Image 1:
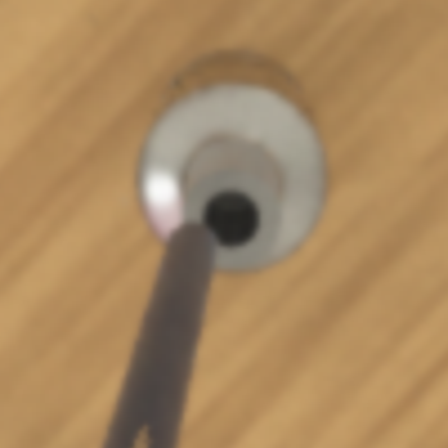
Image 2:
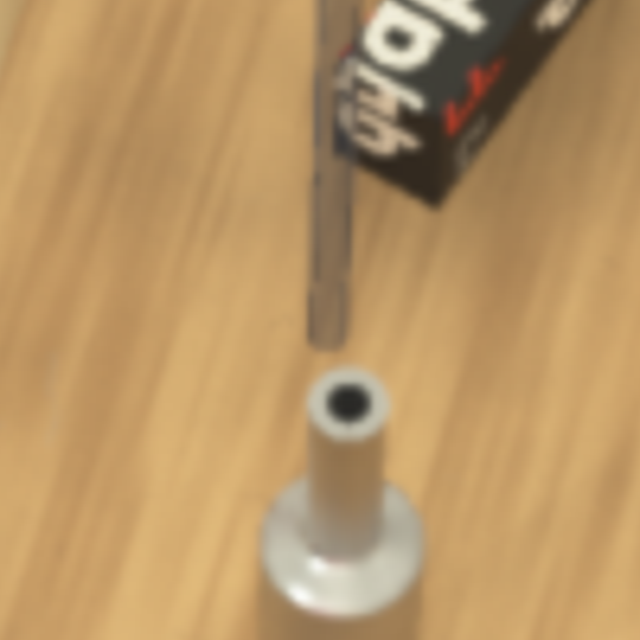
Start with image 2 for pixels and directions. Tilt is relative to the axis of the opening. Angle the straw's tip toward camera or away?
toward

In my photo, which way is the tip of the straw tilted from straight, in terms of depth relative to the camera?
Away from the camera

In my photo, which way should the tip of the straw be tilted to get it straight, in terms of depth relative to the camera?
Toward the camera

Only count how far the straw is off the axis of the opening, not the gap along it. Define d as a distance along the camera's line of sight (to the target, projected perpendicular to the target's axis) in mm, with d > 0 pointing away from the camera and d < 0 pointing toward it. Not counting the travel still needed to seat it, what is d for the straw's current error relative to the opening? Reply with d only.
-1.8

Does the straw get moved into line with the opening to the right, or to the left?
right

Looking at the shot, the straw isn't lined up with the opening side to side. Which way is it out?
Left
